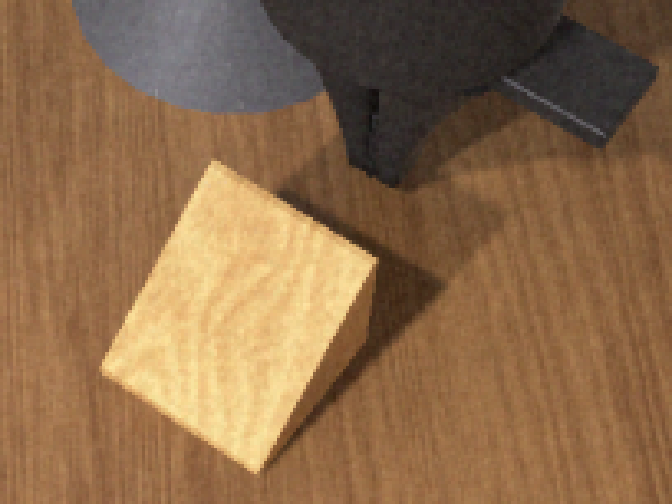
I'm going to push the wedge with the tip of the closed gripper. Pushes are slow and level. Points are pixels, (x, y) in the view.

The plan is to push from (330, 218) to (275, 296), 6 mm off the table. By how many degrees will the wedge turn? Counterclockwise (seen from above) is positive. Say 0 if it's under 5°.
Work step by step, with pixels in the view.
In the view, it goes mostly down.
The center of mass is at (251, 310). Projected to the push's height, it's at (250, 325).
The push's line passes through the center of mass.
Pushing down, through the center of mass, slides it with almost no turn.
Answer: 0
